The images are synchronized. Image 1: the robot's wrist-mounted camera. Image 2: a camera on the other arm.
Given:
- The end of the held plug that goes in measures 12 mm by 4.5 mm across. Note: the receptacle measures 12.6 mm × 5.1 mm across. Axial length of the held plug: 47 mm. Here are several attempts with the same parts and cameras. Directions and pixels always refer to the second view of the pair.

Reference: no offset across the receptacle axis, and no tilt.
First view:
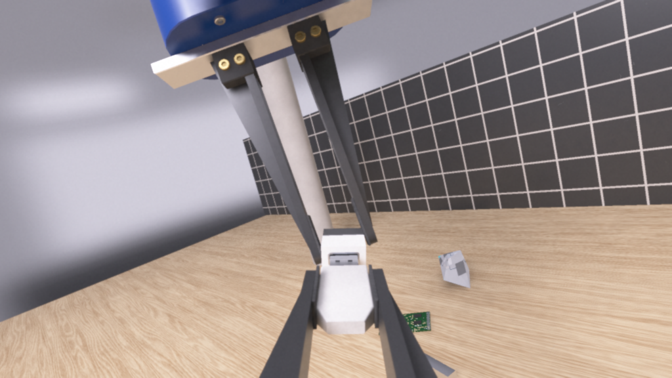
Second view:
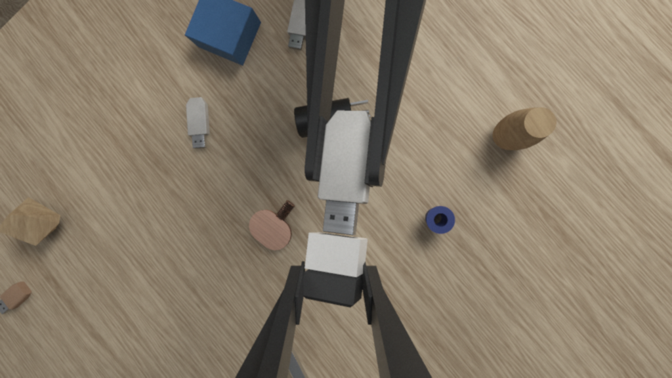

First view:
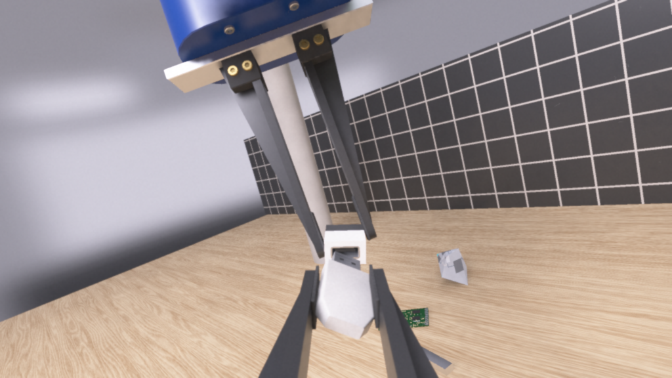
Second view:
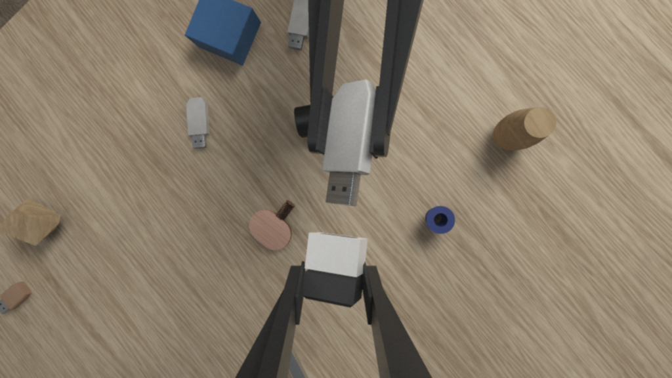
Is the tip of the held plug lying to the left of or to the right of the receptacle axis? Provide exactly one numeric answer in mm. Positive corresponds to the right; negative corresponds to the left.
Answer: -0.6
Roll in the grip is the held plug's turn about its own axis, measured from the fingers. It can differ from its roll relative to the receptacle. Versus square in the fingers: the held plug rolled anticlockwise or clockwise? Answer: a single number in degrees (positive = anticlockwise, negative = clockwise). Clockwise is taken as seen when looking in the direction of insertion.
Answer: -23
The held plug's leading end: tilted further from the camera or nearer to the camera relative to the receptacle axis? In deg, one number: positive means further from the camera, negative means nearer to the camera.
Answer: 1
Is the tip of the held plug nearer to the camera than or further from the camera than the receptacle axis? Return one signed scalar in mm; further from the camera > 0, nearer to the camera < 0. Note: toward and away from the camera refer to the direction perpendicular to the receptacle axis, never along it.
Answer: -1.7
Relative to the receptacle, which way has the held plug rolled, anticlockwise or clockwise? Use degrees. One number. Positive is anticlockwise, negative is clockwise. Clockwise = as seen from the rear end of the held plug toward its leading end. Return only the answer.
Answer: -23
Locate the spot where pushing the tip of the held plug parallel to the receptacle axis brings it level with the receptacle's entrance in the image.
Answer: (337, 235)
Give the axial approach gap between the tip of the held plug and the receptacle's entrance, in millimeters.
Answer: 11.7

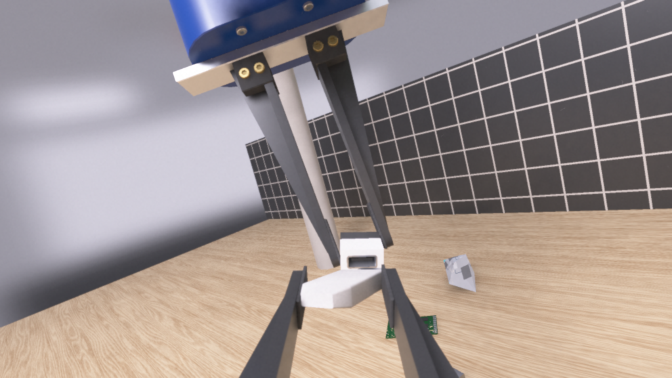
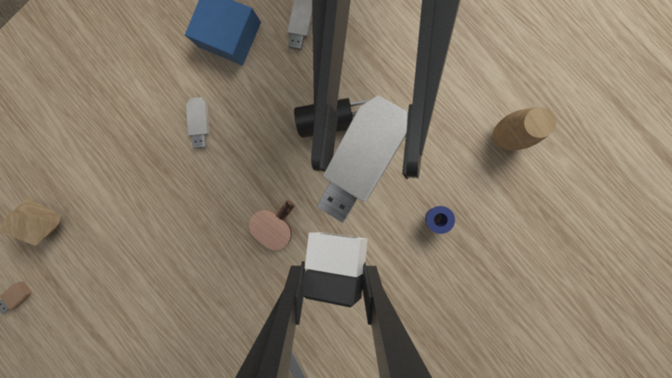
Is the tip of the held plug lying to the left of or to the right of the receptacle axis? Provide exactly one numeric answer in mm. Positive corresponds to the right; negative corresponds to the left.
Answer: -3.9
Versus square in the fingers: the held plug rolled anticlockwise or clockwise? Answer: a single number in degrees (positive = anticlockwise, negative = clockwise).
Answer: 3
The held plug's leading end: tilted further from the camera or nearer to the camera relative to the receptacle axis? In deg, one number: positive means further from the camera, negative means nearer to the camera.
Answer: 24
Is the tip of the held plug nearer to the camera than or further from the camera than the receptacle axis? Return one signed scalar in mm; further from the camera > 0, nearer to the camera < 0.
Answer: 2.8
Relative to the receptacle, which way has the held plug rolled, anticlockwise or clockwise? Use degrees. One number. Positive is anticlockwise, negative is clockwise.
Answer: 7
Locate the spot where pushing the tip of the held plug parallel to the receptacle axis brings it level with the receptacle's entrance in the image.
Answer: (328, 234)
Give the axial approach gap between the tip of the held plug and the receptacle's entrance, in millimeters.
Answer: 7.9
